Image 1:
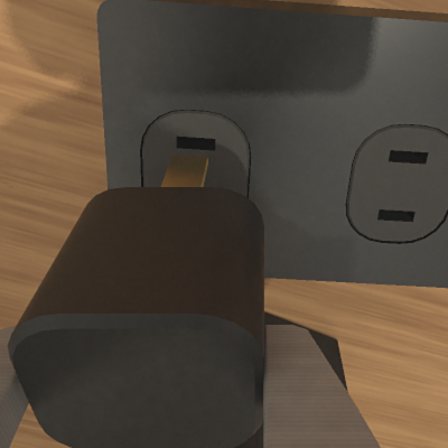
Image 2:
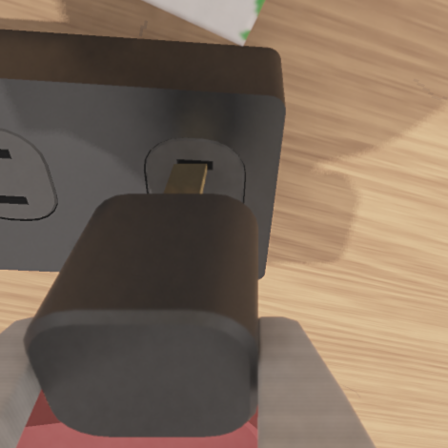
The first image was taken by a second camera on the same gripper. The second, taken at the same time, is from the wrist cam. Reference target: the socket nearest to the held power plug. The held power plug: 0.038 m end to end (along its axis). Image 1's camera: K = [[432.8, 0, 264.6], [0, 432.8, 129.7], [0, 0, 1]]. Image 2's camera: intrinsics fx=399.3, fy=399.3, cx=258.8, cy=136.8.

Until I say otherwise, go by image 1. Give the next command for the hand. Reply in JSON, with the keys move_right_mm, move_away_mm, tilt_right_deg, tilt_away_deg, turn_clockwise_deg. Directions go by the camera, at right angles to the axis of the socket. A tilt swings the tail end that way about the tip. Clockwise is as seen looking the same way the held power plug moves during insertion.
{"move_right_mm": -0.4, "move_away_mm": -1.3, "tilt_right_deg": -2, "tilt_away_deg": -7, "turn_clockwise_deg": 4}
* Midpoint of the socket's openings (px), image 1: (195, 174)
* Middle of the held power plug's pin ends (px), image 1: (193, 187)
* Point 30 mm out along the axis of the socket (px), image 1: (160, 281)
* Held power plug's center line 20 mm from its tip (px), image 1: (173, 269)
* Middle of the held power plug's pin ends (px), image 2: (193, 192)
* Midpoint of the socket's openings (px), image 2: (195, 188)
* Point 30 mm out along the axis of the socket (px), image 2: (168, 327)
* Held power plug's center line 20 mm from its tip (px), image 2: (174, 268)
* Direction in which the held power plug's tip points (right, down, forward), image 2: [0.00, -0.47, 0.88]
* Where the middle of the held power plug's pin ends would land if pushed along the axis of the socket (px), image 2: (195, 183)
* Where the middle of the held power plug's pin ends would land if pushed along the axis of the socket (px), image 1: (195, 180)
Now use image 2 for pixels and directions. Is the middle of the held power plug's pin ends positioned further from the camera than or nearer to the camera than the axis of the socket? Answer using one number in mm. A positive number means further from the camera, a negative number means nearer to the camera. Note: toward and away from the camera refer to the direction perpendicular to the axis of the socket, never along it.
-1.3
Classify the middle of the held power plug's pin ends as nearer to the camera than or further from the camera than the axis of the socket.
Nearer
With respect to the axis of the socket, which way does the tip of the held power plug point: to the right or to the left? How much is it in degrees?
2° right
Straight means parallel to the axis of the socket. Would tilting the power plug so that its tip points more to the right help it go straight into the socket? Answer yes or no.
no
